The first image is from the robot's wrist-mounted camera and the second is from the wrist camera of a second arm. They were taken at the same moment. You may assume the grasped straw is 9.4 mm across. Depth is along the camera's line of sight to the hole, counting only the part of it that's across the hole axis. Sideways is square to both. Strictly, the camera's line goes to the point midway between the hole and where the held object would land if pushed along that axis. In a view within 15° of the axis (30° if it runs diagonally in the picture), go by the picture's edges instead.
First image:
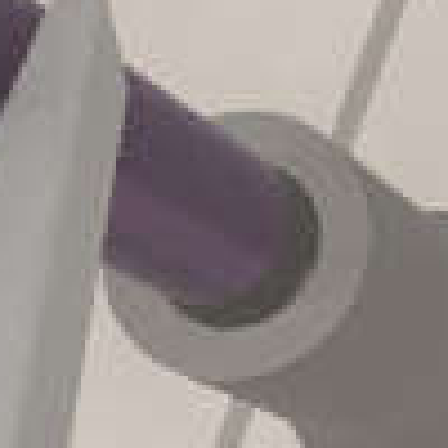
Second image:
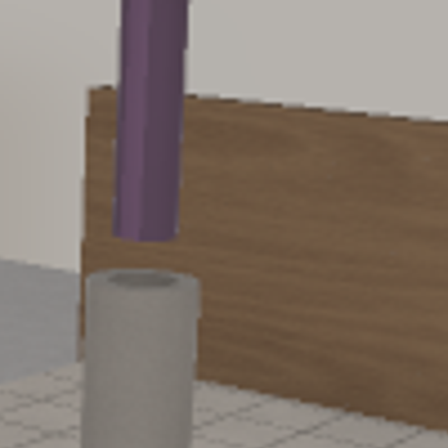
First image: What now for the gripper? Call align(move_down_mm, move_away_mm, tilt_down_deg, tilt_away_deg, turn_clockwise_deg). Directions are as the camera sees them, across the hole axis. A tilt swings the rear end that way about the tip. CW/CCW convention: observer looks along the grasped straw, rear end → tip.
align(0.2, 0.1, 0, 0, 0)
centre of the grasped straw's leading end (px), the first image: (209, 223)
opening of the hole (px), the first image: (236, 243)
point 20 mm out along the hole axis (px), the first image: (133, 182)
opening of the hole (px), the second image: (143, 279)
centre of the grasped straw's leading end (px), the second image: (144, 235)
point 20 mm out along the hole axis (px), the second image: (149, 138)
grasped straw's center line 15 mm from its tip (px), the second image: (149, 129)
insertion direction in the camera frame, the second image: [-0.04, 0.97, 0.24]
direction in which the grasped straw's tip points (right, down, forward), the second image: [-0.04, 0.97, 0.24]
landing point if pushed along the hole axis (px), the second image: (142, 279)
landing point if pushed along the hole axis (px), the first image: (239, 241)
